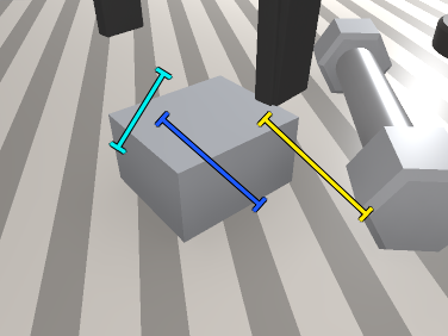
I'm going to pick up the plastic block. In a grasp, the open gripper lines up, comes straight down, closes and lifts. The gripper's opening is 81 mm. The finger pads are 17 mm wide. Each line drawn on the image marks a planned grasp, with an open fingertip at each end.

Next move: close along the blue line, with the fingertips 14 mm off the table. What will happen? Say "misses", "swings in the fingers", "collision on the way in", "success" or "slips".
success
